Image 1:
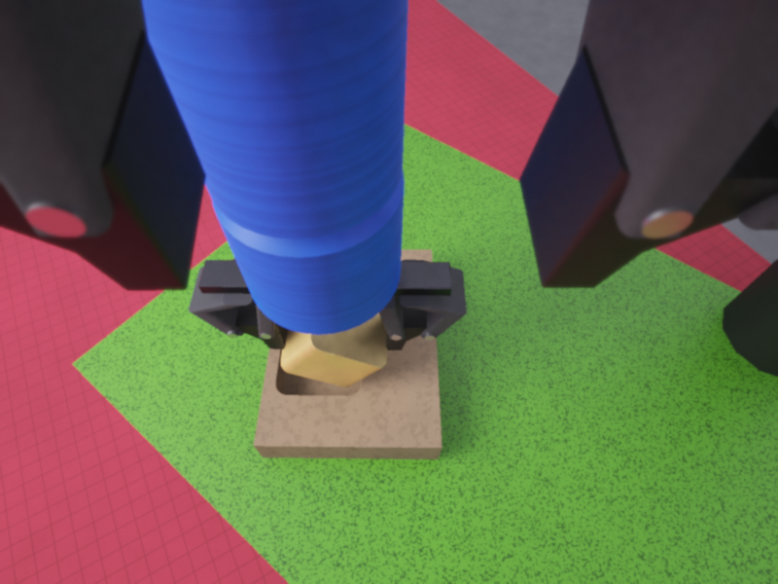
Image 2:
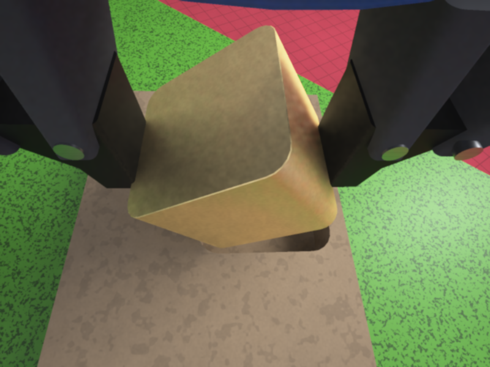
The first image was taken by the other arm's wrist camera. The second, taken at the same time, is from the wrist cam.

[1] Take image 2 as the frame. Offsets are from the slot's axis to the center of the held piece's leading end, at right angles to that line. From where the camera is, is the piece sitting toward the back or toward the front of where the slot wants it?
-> front
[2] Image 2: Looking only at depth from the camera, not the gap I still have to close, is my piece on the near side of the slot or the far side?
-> It's on the near side.
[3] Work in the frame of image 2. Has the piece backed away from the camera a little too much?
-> No
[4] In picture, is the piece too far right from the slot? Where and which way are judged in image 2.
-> No
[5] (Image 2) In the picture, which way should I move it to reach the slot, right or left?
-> right
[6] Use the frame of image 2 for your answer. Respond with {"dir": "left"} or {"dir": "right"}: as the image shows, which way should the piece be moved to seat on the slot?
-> {"dir": "right"}
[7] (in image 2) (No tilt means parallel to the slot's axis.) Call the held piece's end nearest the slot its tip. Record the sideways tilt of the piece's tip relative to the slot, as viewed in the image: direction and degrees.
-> Right, 33°
